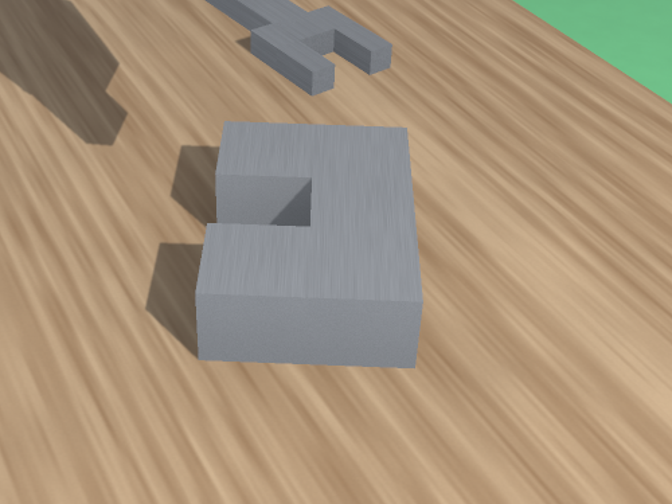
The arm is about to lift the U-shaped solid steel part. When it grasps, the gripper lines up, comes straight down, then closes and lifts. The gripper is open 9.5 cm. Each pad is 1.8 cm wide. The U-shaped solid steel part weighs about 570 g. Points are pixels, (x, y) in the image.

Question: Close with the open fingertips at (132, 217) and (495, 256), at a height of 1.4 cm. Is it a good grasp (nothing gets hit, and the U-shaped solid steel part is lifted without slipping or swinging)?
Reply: Yes
